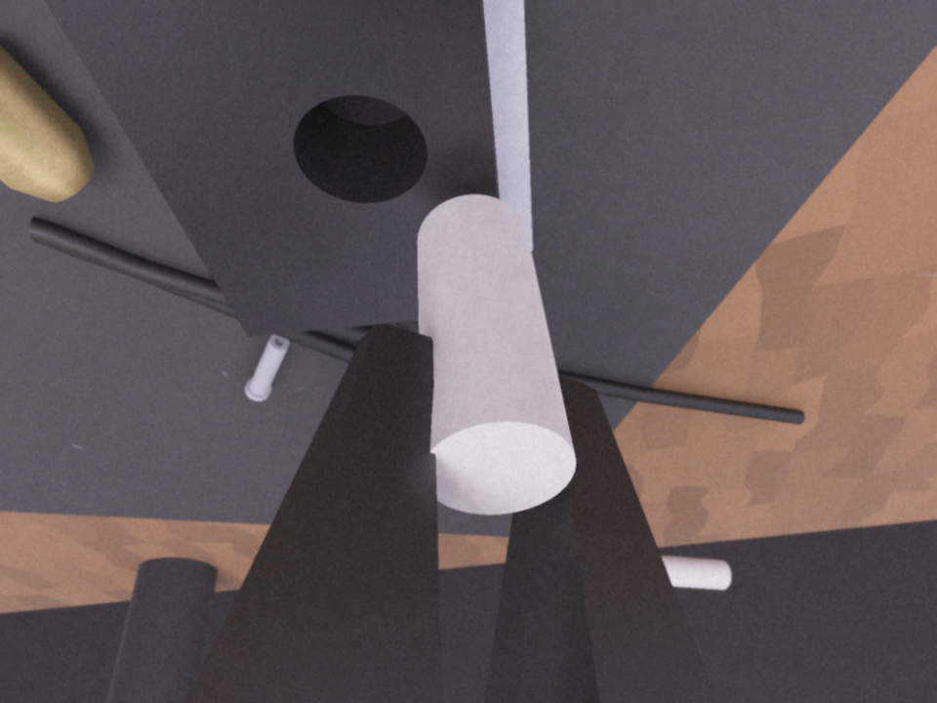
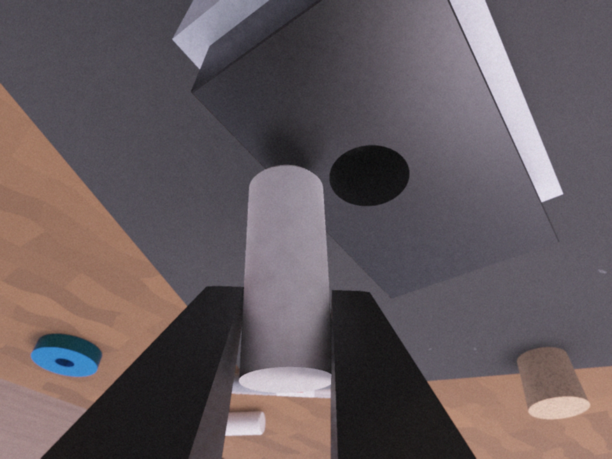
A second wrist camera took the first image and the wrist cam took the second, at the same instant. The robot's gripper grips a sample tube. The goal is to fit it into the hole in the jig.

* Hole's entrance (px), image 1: (361, 153)
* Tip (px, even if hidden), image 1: (472, 238)
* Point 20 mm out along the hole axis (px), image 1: (352, 258)
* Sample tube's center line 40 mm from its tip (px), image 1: (497, 456)
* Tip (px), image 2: (286, 186)
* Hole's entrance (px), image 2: (369, 177)
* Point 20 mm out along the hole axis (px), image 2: (374, 242)
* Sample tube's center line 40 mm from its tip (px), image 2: (287, 369)
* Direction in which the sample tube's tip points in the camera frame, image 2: [-0.03, -0.83, 0.55]
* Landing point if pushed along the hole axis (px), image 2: (288, 168)
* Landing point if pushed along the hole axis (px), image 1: (470, 209)
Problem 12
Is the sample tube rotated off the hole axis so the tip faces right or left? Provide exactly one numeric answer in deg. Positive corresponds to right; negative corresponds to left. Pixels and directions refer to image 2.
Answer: -4
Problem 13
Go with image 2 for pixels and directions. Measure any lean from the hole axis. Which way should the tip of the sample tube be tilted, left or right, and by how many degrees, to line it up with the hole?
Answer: Right, 4 degrees
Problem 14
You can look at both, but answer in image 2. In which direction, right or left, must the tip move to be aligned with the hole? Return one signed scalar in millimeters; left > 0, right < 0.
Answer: -18.7
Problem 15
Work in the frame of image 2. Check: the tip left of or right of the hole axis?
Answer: Left
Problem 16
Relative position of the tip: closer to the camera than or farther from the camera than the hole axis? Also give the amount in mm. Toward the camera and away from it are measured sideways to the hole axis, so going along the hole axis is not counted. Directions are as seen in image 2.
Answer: Closer, 2.6 mm
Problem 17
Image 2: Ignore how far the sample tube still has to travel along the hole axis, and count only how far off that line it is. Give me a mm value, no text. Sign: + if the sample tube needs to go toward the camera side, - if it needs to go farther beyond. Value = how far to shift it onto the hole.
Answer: -2.6
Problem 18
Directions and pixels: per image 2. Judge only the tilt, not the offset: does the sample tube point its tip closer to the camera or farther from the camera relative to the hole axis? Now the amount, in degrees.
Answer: Closer, 10°
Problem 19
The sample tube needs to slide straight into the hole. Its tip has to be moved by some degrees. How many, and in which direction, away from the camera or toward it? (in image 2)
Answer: 10 degrees, away from the camera.
